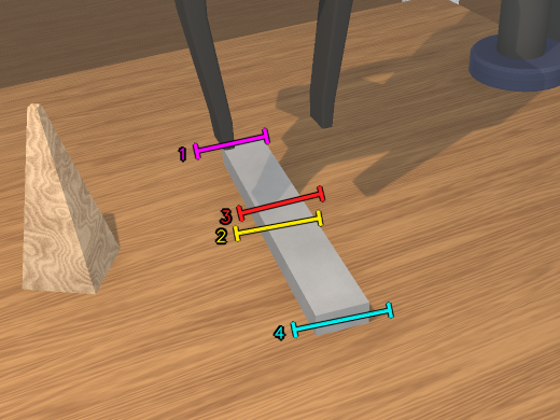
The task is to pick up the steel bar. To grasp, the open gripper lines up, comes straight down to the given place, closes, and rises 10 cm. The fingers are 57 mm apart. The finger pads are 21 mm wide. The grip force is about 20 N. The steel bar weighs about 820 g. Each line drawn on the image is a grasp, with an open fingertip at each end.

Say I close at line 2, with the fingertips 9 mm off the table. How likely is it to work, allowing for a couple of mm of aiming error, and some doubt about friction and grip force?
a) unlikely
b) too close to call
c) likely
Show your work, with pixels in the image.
Open fingertips: (236, 233) and (319, 218)
Way in: clear.
The fingers overlap it by 7 mm from their tips.
Width at the pads: 32 mm
Once gripped, the pads press on it head-on.
Weight: about 820 g
Center of mass: (285, 221), 5 mm horizontally from the middle of where it's gripped
The pads can hold that.
Answer: c
